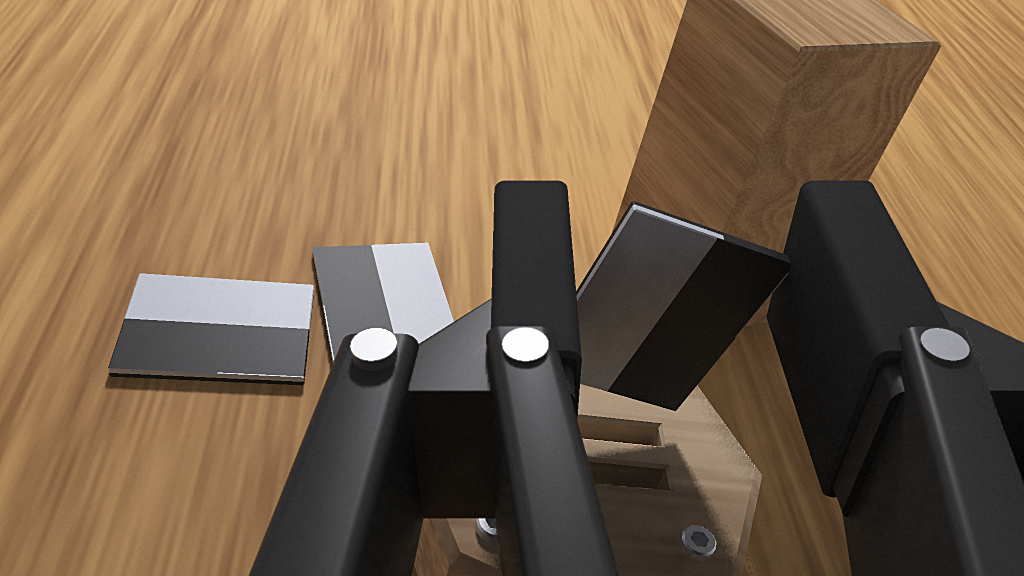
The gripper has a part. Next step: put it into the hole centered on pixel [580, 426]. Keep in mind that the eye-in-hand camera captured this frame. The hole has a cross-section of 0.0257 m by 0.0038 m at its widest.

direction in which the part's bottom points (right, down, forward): [-0.38, 0.69, 0.61]
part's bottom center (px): [605, 387]
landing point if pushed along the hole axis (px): [595, 413]
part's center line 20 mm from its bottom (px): [670, 296]
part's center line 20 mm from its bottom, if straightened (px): [641, 290]
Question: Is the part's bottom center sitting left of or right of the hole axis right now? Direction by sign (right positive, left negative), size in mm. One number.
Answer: 1
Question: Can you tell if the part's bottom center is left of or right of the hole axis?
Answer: right
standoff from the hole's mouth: 6 mm
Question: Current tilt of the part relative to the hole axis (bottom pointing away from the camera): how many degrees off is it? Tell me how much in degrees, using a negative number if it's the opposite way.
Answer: -4
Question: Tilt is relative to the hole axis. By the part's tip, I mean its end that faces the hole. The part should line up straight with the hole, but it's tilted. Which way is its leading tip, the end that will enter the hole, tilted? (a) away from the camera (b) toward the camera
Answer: b
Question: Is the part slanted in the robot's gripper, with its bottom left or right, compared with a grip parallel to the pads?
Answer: left
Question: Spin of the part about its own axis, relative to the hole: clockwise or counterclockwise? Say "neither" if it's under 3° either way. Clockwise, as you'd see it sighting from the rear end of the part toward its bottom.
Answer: neither
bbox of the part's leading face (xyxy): [532, 361, 675, 412]
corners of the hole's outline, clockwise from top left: [498, 408], [659, 425], [662, 444], [498, 427]
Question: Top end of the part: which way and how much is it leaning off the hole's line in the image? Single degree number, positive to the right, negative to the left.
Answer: 12°
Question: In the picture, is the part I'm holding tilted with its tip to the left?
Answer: Yes
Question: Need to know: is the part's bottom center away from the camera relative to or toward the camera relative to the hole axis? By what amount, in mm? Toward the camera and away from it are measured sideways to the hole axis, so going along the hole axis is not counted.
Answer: 4 mm away
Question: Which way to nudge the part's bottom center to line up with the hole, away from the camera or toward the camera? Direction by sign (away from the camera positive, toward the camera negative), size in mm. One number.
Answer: -4
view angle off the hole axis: 42°
